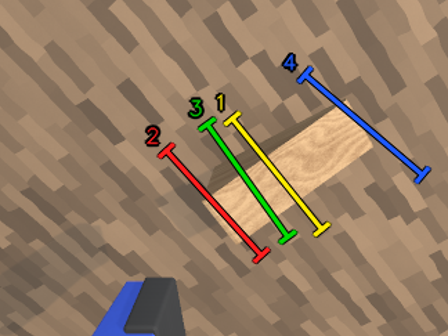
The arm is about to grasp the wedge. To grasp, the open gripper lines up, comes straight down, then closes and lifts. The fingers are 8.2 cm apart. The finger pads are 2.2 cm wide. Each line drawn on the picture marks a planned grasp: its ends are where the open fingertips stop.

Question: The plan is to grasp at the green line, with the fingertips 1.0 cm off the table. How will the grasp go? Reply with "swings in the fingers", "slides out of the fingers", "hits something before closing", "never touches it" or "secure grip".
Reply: secure grip
